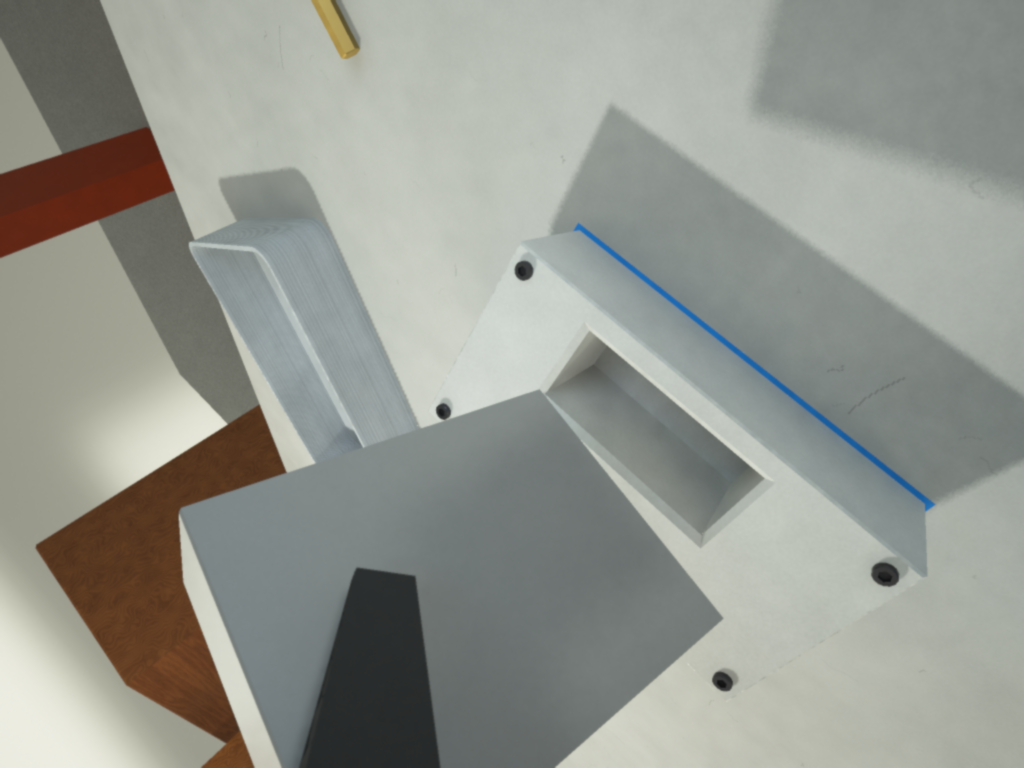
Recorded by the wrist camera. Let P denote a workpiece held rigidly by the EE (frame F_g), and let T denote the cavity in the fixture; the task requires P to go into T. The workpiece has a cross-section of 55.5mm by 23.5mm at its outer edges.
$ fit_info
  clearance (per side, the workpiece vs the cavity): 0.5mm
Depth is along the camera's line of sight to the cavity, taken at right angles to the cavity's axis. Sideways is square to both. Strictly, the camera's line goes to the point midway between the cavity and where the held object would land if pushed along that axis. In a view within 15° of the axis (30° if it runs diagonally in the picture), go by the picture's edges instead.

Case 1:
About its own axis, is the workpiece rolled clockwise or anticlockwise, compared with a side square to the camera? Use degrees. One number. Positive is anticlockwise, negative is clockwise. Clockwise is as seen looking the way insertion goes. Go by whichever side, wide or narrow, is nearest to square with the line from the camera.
12

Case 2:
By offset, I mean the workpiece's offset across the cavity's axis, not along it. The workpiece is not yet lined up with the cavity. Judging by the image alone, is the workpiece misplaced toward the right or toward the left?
Toward the right

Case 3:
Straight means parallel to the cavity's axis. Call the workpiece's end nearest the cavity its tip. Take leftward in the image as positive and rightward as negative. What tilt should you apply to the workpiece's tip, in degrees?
14°

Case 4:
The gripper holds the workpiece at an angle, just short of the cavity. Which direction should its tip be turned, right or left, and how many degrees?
Left, 14 degrees

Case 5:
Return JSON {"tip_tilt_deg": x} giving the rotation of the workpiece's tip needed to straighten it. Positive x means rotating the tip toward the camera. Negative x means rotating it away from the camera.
{"tip_tilt_deg": -10}

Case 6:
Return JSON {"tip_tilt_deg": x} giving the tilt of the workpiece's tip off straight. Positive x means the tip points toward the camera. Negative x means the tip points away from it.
{"tip_tilt_deg": 10}

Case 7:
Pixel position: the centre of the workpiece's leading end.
(597, 521)

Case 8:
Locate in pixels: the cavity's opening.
(642, 435)

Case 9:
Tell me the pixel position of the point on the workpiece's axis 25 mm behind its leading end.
(505, 573)

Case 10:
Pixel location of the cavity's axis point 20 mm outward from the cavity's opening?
(611, 465)

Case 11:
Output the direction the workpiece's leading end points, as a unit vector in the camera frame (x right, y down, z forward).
[0.76, -0.23, 0.61]

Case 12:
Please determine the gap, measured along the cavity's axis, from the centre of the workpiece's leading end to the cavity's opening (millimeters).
38.6

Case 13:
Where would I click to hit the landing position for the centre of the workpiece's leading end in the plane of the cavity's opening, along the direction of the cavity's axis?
(660, 451)

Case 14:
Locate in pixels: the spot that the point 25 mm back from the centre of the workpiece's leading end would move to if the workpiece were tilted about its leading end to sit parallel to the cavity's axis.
(537, 589)
